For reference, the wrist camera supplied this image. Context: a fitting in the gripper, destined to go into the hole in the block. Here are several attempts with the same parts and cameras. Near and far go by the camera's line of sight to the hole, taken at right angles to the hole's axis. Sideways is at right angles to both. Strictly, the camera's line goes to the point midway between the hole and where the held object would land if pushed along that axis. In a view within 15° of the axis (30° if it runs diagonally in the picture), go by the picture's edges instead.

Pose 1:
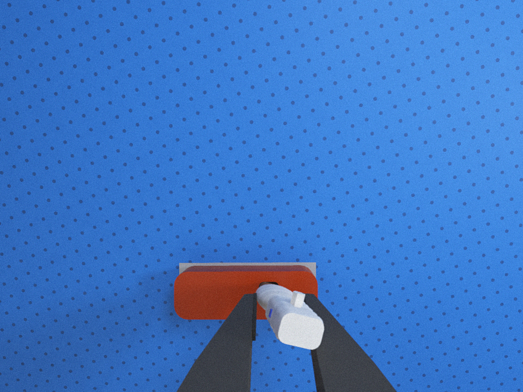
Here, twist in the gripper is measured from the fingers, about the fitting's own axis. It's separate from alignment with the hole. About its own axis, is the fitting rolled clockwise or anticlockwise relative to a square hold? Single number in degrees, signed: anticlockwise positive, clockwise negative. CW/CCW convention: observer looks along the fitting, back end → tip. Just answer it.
-16
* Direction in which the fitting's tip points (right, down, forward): [-0.14, 0.04, 0.99]

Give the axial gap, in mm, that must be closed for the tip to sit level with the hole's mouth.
Hard to tell from nearly end-on: probably 0 to 8 mm. A side view would help.

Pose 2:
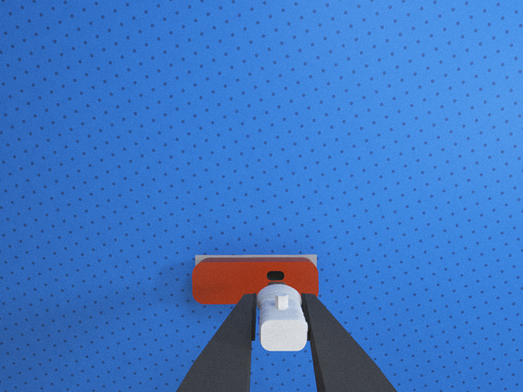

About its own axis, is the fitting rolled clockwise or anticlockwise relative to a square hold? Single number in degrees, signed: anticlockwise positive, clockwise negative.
0
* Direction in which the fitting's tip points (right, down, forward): [0.01, 0.01, 1.00]

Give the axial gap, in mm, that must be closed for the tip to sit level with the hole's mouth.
Hard to tell from nearly end-on: probably 12 to 37 mm. A side view would help.

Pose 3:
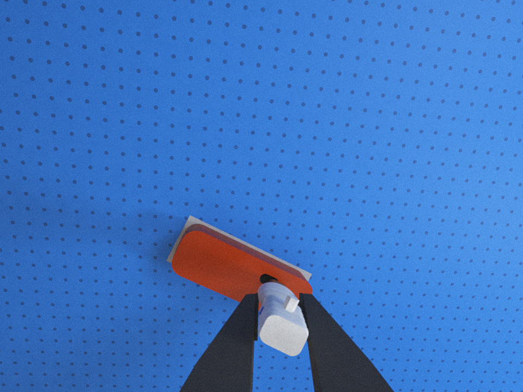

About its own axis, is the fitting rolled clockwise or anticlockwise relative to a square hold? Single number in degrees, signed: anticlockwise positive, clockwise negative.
-26
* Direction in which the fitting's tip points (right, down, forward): [0.01, 0.01, 1.00]
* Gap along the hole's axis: 2.2 mm

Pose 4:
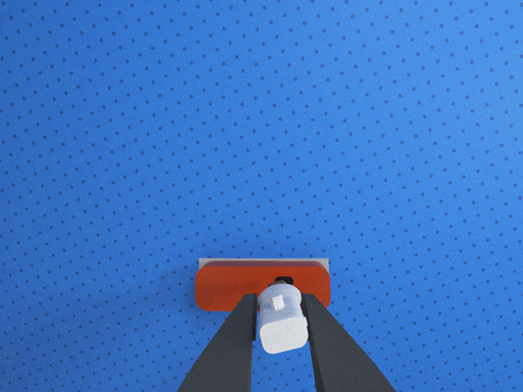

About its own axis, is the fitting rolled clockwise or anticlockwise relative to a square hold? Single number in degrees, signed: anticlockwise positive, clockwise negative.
13
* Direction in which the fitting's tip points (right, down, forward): [0.01, 0.01, 1.00]

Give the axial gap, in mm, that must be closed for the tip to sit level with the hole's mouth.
Hard to tell from nearly end-on: probably 0 to 20 mm. A side view would help.

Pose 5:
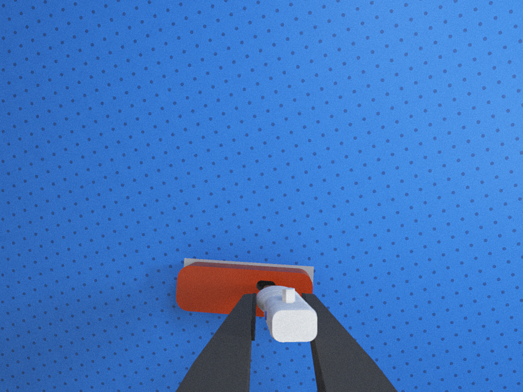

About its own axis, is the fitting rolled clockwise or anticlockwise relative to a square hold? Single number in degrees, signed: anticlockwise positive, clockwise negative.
-1
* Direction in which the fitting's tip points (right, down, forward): [-0.08, 0.09, 0.99]

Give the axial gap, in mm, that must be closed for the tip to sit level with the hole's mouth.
Hard to tell from nearly end-on: probably 0 to 18 mm. A side view would help.

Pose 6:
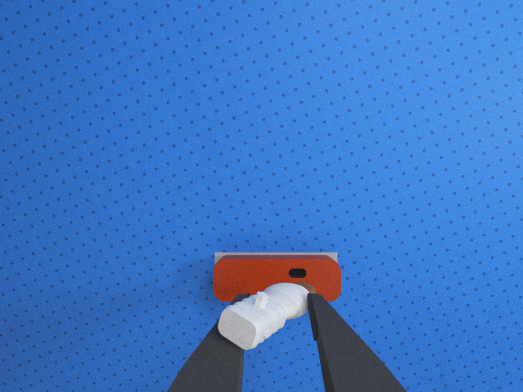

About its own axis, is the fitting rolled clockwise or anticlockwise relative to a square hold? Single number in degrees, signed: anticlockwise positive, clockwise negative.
-20
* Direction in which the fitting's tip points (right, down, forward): [0.48, 0.02, 0.88]

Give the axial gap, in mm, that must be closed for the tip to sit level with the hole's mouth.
Hard to tell from nearly end-on: probably 13 to 38 mm. A side view would help.

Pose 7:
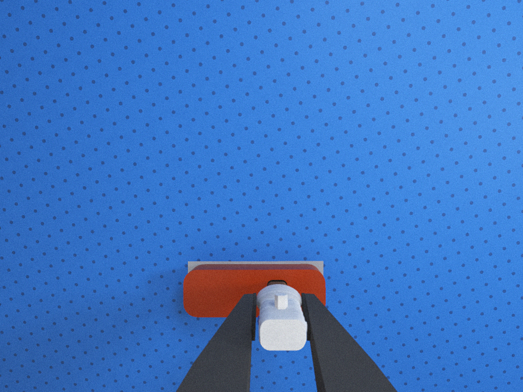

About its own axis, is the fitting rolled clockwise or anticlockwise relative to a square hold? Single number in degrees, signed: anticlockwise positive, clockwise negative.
0
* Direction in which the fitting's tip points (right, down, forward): [0.02, 0.01, 1.00]

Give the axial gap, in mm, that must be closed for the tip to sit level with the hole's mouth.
Hard to tell from nearly end-on: probably 0 to 10 mm. A side view would help.
